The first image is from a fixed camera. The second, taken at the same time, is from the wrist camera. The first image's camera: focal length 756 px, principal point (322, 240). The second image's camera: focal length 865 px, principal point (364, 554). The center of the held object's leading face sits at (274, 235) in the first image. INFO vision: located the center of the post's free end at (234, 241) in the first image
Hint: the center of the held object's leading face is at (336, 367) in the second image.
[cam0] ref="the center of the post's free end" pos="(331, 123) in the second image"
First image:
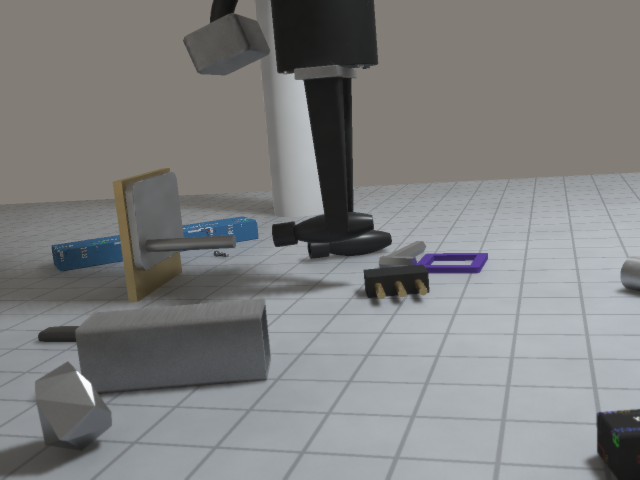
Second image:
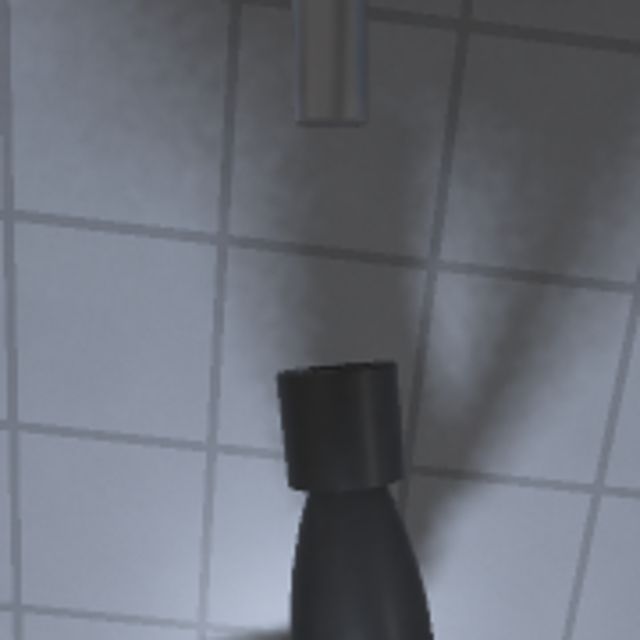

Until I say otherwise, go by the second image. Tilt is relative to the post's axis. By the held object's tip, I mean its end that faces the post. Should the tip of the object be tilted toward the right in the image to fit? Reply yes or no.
yes

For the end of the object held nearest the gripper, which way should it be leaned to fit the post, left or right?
left

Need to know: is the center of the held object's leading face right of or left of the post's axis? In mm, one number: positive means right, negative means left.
+0.1

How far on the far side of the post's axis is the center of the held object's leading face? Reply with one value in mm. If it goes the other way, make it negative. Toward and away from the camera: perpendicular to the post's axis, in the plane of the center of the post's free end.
-2.3

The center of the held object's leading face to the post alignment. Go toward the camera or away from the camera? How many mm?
2.3 mm away

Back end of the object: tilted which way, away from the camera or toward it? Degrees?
Toward the camera, 4°

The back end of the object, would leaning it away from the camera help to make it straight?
Yes

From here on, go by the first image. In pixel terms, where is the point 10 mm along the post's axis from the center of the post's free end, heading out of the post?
(249, 240)

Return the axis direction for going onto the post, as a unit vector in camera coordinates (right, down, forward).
[-0.98, 0.05, 0.18]

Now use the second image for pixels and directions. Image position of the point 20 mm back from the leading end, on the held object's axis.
(351, 528)

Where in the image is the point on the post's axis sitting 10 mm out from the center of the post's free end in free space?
(333, 219)

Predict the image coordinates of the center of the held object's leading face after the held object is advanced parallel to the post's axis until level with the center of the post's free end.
(332, 120)

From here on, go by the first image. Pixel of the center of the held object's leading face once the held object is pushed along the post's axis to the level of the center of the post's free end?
(233, 237)

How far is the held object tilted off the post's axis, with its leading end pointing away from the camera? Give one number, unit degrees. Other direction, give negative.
-4
